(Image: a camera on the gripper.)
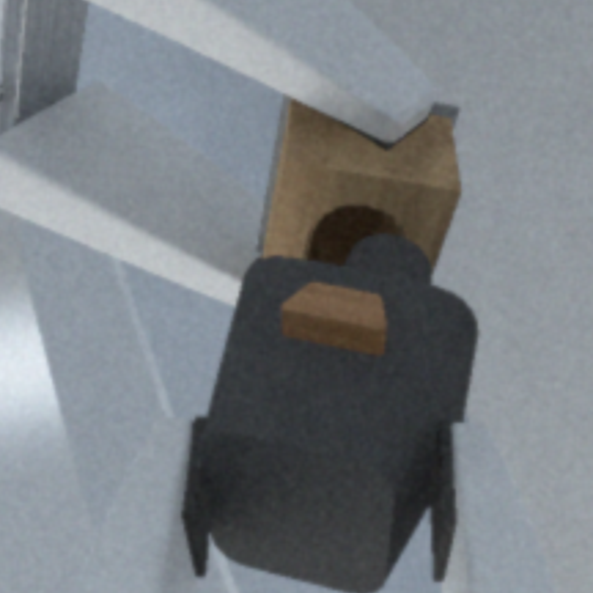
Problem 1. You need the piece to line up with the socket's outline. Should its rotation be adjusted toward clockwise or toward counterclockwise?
It should be adjusted toward clockwise.

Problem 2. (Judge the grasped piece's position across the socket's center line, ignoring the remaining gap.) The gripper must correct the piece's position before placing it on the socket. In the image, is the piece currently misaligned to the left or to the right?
To the right

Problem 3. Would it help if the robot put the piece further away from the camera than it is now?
No

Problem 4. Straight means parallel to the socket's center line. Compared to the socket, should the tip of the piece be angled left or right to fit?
Left.

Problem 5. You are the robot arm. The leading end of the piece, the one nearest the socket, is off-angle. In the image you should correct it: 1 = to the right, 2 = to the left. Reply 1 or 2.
2

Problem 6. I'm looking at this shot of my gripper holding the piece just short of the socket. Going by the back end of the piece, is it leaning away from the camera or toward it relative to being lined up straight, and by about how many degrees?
Toward the camera, 4°

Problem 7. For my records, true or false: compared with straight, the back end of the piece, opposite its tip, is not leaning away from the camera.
True

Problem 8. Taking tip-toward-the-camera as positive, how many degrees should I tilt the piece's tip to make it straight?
4 degrees
